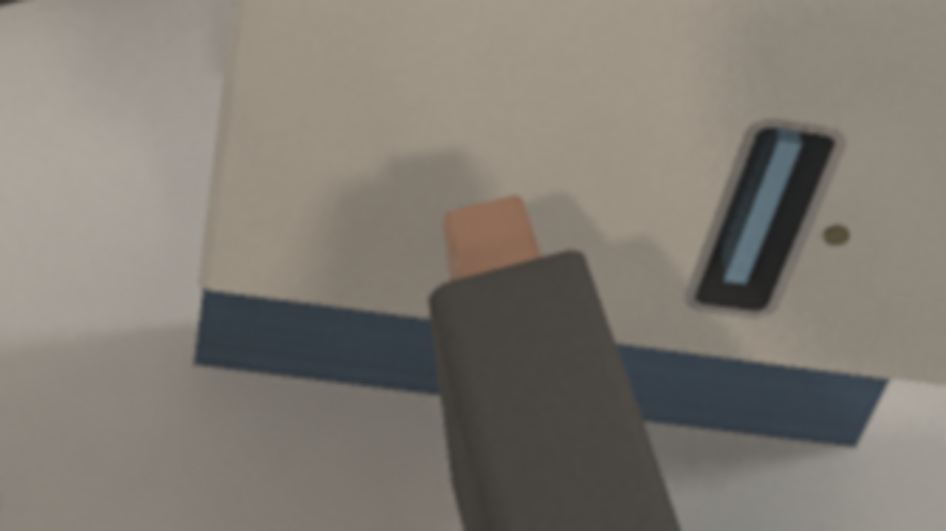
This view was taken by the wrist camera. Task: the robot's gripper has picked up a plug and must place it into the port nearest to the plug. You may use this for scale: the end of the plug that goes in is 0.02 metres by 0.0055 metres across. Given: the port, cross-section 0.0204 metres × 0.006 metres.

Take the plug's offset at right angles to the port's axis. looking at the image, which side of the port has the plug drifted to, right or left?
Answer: left
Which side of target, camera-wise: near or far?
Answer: Near.
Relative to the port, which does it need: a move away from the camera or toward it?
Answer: away
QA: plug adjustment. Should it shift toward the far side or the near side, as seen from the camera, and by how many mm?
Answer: Far side, 4.1 mm
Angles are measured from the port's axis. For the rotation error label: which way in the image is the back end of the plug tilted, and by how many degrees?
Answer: Right, 17°
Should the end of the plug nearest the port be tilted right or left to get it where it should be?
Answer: right
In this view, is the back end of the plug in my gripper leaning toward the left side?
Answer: No
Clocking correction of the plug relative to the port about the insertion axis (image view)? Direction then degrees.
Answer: CW 13 deg
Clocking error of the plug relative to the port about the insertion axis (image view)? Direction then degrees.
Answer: CCW 13 deg
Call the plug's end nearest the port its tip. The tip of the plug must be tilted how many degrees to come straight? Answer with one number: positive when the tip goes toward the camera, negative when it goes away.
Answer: -4°
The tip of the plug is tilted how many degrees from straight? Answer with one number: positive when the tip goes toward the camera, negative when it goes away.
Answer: +4°
